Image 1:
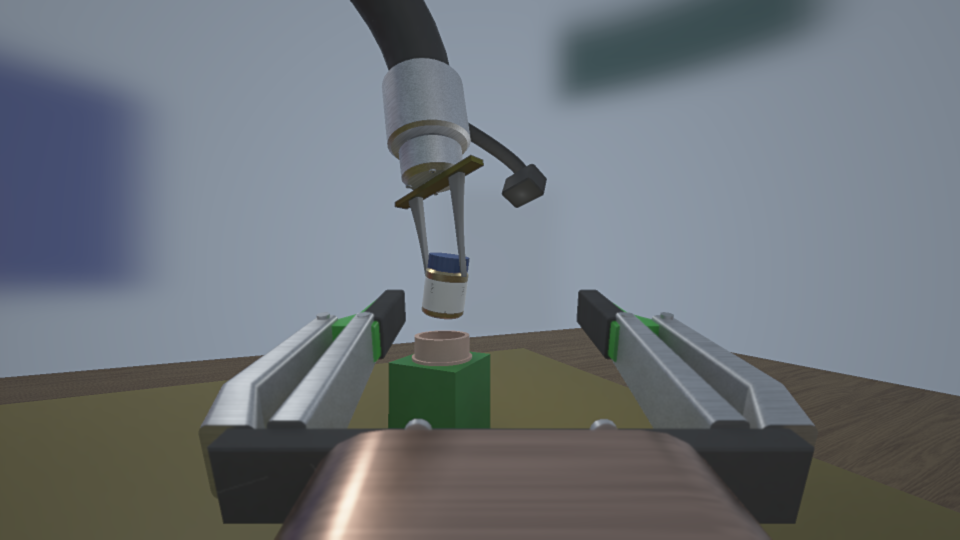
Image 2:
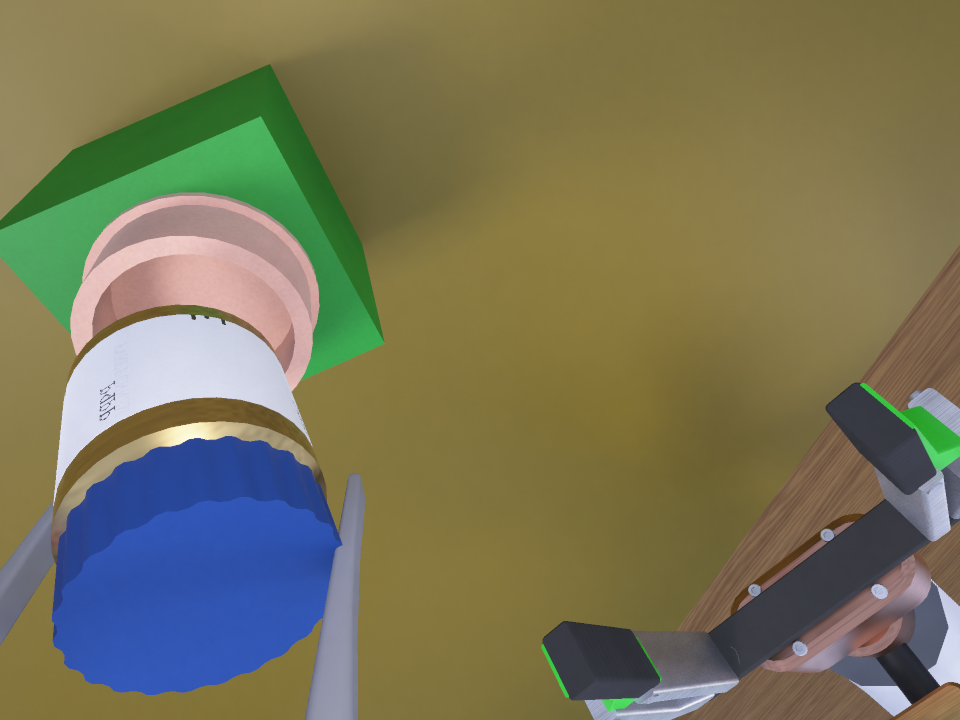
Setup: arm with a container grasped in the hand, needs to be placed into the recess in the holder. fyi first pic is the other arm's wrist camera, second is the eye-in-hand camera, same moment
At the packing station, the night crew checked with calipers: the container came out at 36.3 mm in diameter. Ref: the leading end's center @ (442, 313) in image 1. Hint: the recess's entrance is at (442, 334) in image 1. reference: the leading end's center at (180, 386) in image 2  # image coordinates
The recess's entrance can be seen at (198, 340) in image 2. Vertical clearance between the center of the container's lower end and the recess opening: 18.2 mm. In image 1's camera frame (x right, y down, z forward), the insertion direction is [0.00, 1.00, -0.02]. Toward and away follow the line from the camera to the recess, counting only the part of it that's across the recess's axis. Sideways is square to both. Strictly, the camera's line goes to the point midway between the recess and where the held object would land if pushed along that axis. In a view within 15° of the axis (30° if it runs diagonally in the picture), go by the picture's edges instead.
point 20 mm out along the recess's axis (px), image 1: (442, 311)
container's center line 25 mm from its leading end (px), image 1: (445, 285)
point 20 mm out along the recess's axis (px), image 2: (185, 395)
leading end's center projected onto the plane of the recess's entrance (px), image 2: (193, 337)
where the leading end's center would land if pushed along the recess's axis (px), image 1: (442, 334)
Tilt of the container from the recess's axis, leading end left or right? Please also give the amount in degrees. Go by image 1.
7° left
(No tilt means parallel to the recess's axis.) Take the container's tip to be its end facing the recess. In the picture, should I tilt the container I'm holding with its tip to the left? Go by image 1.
No
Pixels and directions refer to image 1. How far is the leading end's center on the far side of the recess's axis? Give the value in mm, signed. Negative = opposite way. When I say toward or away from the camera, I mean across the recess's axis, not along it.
+1
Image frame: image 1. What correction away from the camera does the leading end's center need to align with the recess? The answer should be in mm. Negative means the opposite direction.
-1
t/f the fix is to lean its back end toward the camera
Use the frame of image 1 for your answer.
false
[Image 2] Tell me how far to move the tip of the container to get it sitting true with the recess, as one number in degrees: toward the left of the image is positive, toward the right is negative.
-11°
